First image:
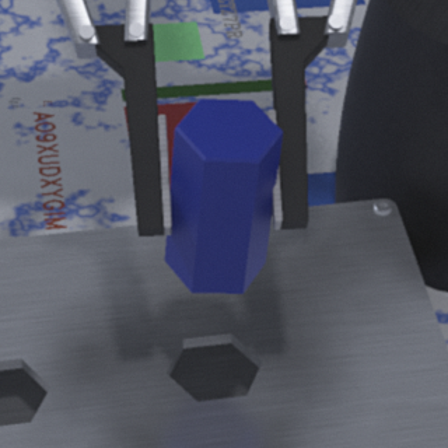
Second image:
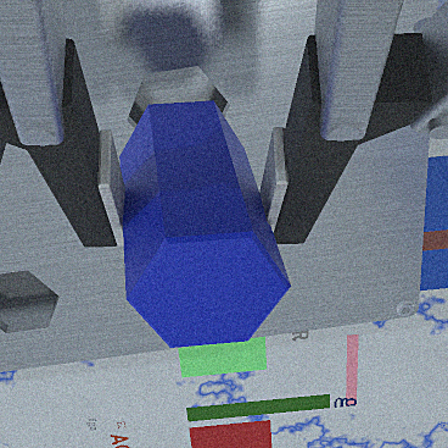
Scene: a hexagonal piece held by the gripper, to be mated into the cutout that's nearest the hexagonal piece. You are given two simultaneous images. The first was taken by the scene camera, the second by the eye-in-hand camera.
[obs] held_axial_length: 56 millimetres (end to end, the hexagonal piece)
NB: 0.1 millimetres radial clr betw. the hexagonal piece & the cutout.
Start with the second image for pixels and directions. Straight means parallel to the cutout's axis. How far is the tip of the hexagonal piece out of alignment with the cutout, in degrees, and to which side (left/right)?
3 degrees, left
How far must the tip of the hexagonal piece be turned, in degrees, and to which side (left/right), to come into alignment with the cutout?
3 degrees, right
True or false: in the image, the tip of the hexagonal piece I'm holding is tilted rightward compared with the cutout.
False
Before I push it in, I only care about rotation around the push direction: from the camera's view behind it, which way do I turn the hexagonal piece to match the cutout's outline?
Counterclockwise
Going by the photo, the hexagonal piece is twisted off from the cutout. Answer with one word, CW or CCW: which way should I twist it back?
CCW
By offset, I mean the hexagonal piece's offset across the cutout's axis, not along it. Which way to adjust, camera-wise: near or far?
Far.
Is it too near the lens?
Yes
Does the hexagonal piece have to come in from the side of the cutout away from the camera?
No
